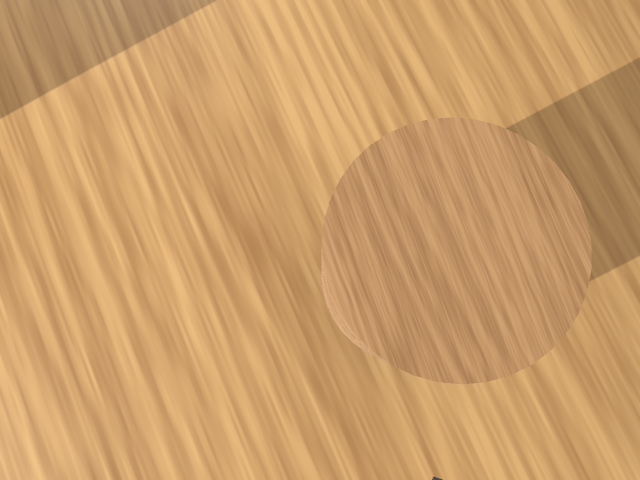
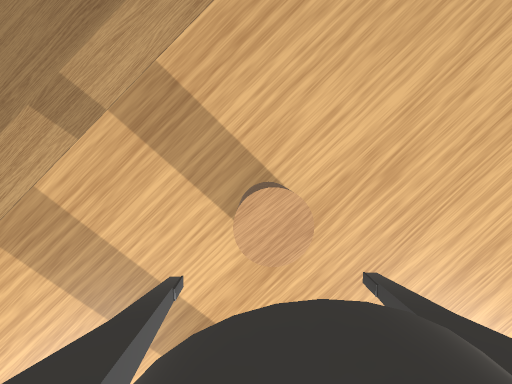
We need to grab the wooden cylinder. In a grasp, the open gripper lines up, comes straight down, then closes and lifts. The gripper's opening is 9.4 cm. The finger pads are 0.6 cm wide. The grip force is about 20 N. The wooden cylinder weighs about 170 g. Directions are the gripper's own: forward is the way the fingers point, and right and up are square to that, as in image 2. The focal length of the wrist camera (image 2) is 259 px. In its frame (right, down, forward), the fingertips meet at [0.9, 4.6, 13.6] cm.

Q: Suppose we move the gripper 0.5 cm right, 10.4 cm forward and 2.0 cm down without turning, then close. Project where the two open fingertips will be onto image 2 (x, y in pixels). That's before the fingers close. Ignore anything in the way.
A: [219, 252] and [320, 250]

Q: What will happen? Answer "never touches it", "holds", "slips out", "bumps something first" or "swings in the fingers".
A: slips out
